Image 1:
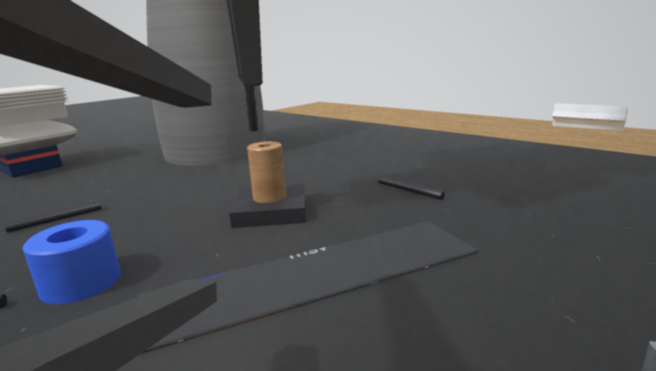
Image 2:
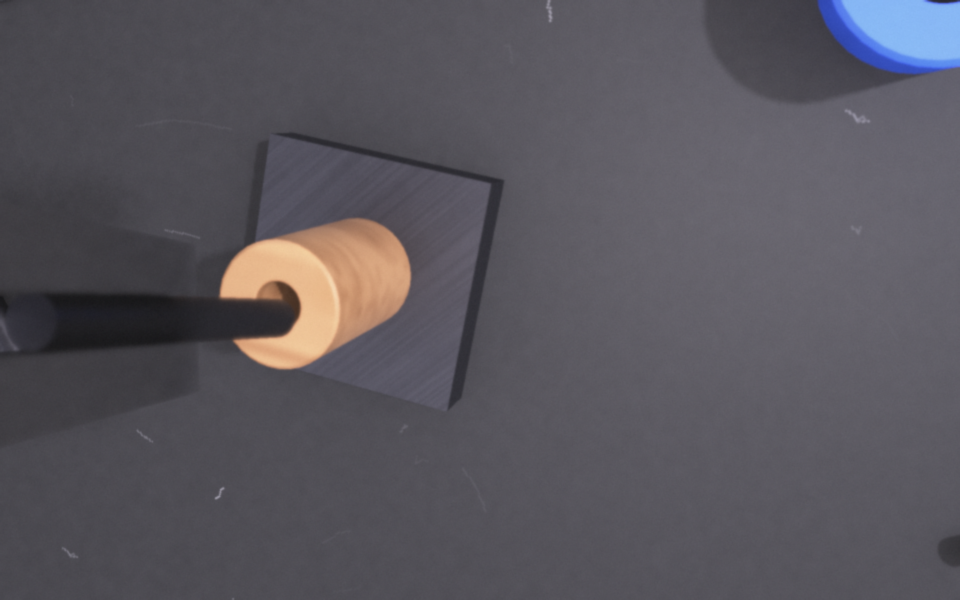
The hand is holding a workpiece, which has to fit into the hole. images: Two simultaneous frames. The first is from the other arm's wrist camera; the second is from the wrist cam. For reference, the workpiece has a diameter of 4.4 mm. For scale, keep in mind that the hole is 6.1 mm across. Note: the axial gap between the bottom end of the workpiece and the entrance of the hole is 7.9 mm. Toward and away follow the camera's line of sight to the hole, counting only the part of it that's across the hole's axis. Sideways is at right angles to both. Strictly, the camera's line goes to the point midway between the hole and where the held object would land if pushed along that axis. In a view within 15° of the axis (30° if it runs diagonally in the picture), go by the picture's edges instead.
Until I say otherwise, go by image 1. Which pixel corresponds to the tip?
(254, 129)
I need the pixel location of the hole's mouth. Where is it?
(264, 145)
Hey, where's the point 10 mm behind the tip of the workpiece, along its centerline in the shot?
(251, 109)
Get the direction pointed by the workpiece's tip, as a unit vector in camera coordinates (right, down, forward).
[0.01, 0.86, 0.50]
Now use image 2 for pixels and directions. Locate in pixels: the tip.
(277, 318)
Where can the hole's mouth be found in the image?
(277, 305)
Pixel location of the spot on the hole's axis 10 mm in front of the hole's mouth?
(236, 322)
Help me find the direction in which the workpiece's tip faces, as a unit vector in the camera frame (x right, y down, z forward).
[0.25, 0.01, 0.97]
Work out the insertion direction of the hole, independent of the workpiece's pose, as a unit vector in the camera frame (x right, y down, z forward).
[0.26, -0.18, 0.95]
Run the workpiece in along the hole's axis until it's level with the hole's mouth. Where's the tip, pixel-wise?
(307, 305)
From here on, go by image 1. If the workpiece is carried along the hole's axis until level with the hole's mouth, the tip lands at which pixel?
(255, 146)
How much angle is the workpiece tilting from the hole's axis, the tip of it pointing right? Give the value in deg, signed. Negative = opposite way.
-0.3
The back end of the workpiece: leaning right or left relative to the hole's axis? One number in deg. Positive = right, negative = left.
0.3
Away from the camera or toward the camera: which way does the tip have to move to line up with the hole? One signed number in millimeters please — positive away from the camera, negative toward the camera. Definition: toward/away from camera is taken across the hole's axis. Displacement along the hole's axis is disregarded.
0.6
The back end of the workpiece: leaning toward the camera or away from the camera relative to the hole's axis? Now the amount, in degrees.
11.1 degrees toward
